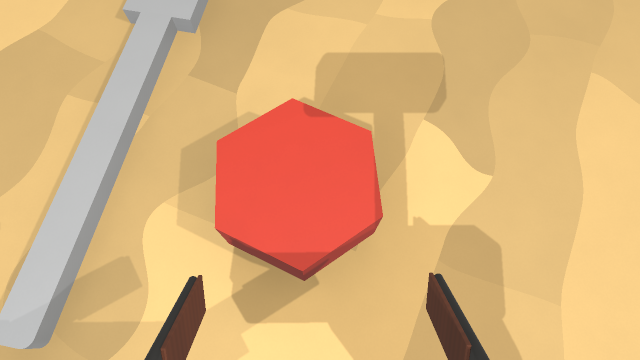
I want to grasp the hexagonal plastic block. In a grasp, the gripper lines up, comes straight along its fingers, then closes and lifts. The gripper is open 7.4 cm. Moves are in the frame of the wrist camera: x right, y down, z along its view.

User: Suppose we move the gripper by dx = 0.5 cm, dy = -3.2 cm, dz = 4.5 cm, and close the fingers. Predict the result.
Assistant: A finger hits the hexagonal plastic block on the way in.

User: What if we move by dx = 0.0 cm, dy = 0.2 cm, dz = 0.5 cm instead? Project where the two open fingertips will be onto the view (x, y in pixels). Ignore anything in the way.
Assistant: (208, 294) and (423, 292)

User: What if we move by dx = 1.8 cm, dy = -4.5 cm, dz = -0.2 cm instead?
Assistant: (257, 156) and (483, 155)

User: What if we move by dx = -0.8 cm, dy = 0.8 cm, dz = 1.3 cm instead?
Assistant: (192, 304) and (395, 302)

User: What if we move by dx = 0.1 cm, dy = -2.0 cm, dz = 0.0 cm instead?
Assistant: (206, 231) and (429, 229)

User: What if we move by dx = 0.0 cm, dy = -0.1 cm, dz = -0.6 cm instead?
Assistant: (199, 294) and (432, 292)

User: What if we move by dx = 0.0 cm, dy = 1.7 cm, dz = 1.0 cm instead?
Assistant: (212, 332) and (419, 329)

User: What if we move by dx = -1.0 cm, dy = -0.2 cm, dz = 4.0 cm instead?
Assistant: (209, 263) and (379, 261)
